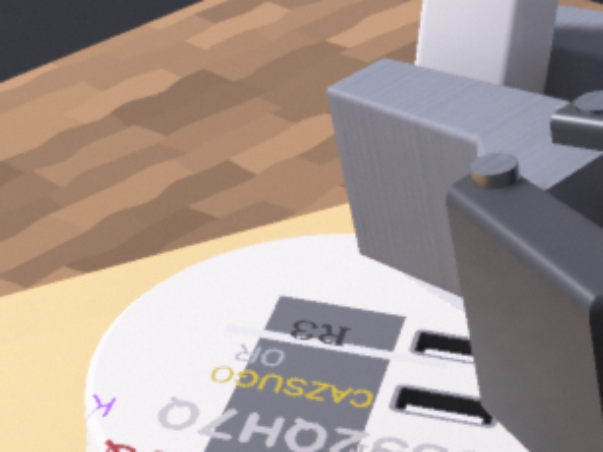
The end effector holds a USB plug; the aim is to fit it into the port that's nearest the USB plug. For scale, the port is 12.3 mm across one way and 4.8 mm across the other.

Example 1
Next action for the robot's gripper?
Swing the USB plug's tail end 2° left, pivoting on its tip. Roll it 33° counterclockwise, as seen from its tail end. Move the USB plug 1 mm right. Then slide it straight in.
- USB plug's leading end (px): (448, 290)
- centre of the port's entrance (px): (445, 405)
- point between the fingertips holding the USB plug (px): (432, 124)
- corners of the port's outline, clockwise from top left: (401, 386), (496, 403), (490, 425), (393, 408)
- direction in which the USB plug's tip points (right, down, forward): [-0.12, 0.84, 0.53]
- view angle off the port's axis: 54°
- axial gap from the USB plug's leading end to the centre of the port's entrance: 17 mm
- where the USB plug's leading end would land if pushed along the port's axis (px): (437, 402)
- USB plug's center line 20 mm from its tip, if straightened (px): (463, 144)
